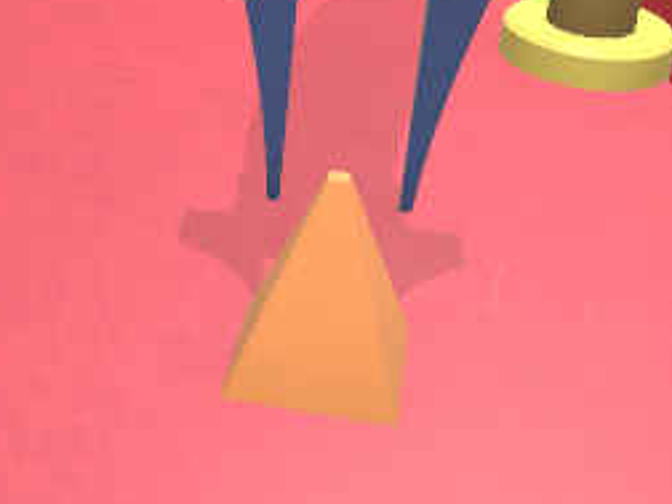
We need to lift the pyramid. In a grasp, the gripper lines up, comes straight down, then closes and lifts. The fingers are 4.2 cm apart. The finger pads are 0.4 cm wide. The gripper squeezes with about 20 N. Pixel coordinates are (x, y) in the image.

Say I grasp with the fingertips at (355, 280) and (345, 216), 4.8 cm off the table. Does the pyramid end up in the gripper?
Yes
